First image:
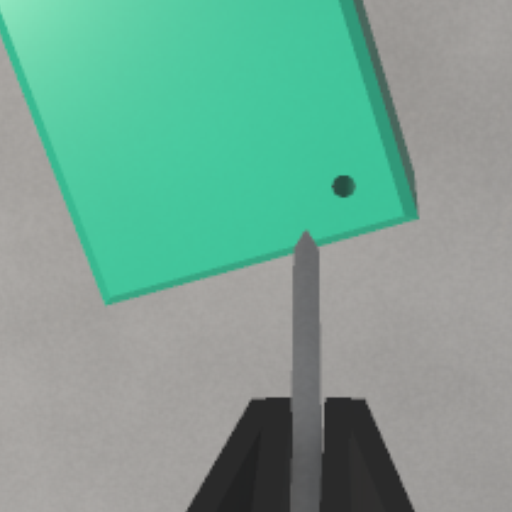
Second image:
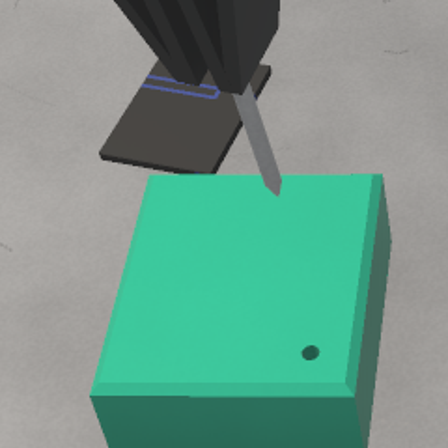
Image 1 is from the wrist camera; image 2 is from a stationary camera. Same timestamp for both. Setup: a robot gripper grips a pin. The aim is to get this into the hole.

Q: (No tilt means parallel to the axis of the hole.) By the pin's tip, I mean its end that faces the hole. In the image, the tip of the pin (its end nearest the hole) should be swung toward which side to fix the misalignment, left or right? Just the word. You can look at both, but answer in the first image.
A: right
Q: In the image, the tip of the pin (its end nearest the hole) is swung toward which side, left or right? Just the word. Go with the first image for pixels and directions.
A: left
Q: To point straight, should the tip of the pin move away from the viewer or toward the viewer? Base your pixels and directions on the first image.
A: away
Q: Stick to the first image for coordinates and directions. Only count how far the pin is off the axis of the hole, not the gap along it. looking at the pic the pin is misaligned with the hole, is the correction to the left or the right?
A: to the right
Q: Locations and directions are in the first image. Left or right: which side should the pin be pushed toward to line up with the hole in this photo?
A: right
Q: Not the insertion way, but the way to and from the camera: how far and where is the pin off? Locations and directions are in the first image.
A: 5.2 mm too close to the camera
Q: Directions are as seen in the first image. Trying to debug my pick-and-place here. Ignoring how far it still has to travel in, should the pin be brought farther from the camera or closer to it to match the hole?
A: Farther
